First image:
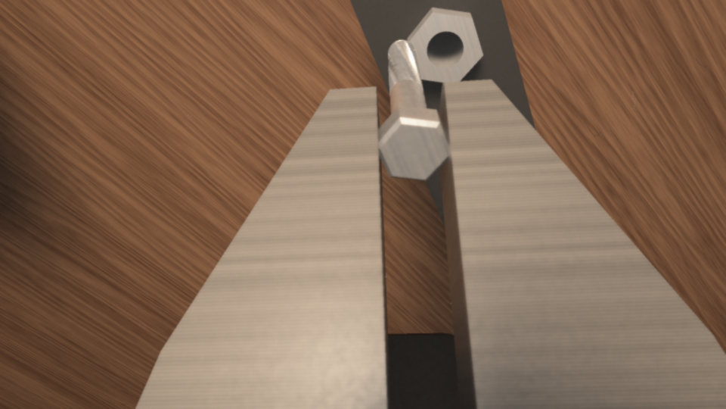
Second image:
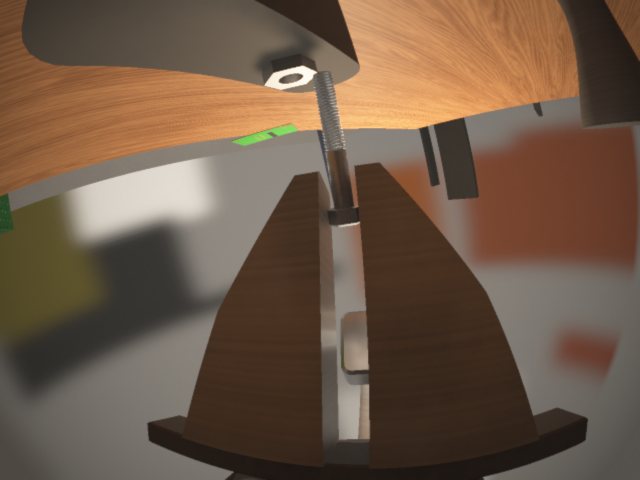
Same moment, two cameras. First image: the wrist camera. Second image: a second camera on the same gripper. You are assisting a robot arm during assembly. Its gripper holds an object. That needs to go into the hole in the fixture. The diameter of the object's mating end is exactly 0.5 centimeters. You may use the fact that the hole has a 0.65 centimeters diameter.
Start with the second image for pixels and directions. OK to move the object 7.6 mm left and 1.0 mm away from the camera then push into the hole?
No. Tilt the object's back end 4° right, pivoting on its tip. Then make that move, and guide it straight in.
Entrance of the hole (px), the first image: (445,49)
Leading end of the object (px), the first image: (401,53)
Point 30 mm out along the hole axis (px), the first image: (456,121)
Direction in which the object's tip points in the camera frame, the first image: [0.03, -0.56, 0.83]
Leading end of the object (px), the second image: (322,74)
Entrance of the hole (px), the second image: (291,78)
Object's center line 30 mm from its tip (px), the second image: (342,193)
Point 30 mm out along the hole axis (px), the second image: (317,194)
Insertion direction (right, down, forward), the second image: [-0.22, -0.96, -0.17]
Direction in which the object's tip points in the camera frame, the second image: [-0.16, -0.97, -0.19]
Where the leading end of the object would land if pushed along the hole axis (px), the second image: (320,70)
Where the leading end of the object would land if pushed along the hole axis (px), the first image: (401,51)
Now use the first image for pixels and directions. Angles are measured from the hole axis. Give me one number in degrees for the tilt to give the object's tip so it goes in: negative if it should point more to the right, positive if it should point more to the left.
-4°
